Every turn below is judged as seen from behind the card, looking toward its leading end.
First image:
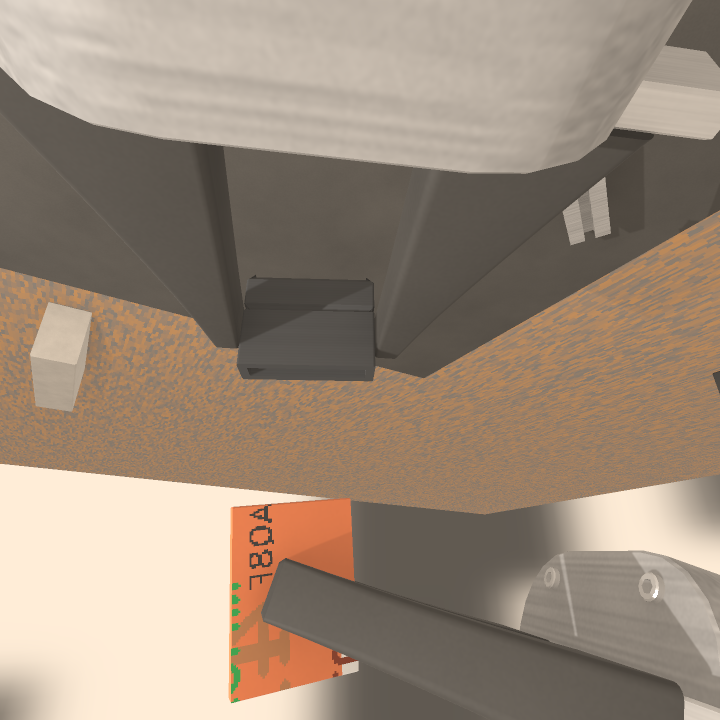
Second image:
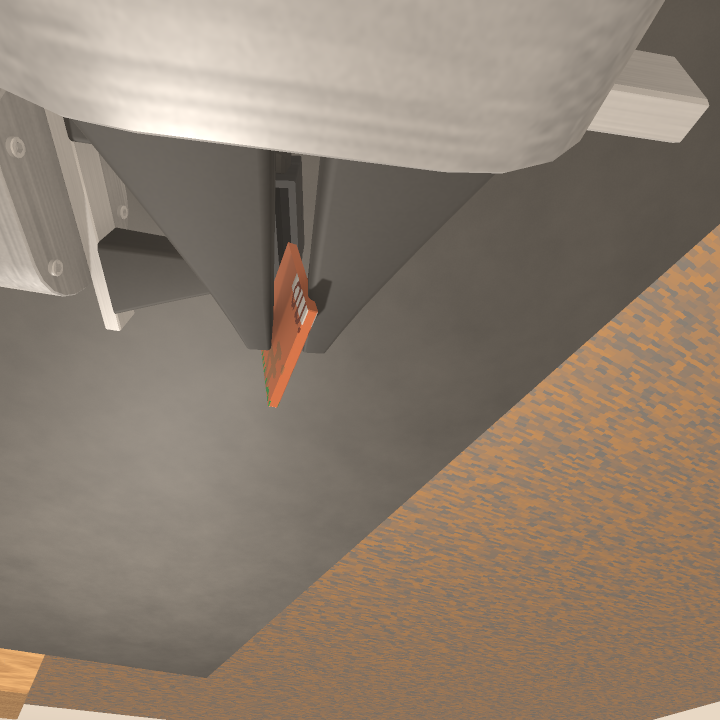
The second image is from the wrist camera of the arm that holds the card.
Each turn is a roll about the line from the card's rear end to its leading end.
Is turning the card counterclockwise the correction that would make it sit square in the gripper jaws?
yes

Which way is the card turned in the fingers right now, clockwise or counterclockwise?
clockwise
